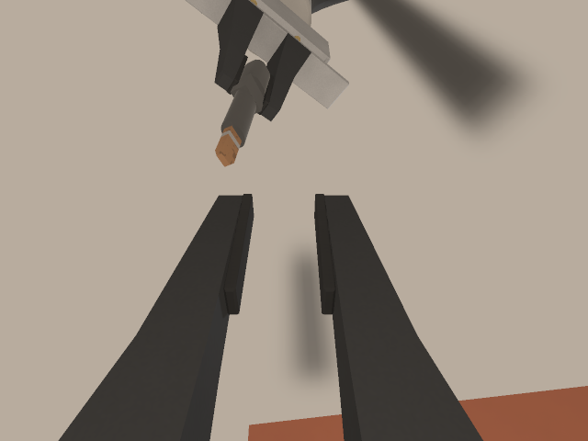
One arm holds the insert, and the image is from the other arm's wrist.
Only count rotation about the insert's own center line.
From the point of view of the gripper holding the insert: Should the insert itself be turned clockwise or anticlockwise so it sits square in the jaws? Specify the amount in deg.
clockwise, 27 degrees
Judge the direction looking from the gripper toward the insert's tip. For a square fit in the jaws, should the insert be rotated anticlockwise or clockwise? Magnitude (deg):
clockwise, 27 degrees
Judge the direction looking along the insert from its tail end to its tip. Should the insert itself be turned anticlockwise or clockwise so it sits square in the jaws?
clockwise
